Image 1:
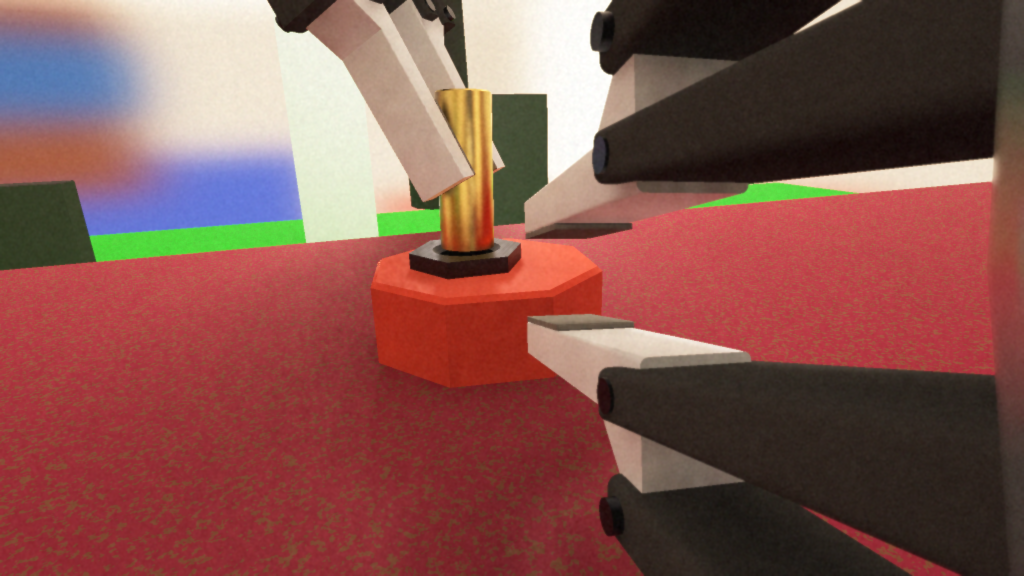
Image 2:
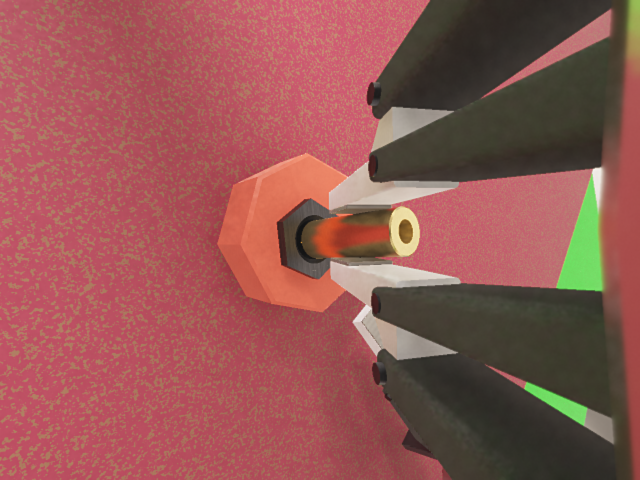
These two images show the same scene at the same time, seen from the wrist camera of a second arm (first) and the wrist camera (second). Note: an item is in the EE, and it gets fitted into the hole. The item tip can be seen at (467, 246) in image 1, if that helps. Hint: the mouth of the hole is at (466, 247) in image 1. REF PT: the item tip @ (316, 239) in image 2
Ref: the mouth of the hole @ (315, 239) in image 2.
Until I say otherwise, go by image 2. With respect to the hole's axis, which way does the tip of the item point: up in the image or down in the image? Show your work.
Tip at (316, 239)
30 mm back along its center line: (369, 234)
If it were straight, that would be at (369, 238)
The difference has a component of 4.0 px up in the image
At about 2.77 px/mm, that's 4.0 / 2.77 = 1.4 mm
Its tail end leans asin(1.4 / 30) = 3° that way, so its tip points down in the image
Final answer: down
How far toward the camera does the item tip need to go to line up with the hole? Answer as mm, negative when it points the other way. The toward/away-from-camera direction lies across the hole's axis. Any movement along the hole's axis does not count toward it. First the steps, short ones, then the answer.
Image 2: tip at (316, 239), hole at (315, 239)
Image 1: tip at (467, 246), hole at (466, 247)
Let g be the gap along the axis, d the offset away from image 2's camera, and s the offset downward in image 2
s ≈ 0.0 mm
In image 2 it looks 0.7 mm out along the axis: 0.63 g + 0.78 d = 0.7
In image 1 it looks 0.5 mm out along the axis: 0.97 g - 0.1 d - 0.21 s = 0.5
Solving: g = 0.6 mm, d = 0.4 mm
Final answer: 0.4
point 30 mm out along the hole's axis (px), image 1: (461, 148)
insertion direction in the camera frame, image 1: [0.03, 0.95, 0.30]
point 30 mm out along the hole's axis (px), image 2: (367, 238)
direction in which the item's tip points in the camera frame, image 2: [-0.64, 0.05, 0.76]
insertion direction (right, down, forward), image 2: [-0.64, 0.00, 0.77]
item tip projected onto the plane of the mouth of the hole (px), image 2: (315, 239)
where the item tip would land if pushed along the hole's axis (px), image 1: (467, 247)
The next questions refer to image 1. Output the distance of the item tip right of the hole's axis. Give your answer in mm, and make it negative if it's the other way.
0.4
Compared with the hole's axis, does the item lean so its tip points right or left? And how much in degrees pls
left, 1 degree
